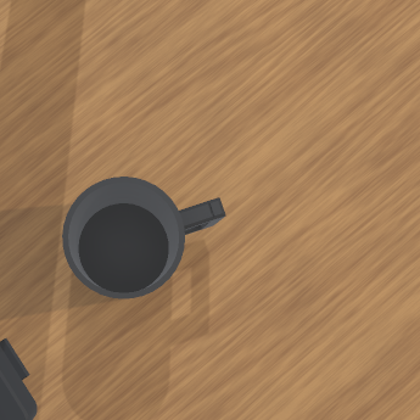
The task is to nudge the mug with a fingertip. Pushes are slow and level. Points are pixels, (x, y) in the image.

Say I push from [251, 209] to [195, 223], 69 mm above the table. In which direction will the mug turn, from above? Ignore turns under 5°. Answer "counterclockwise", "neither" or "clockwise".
neither
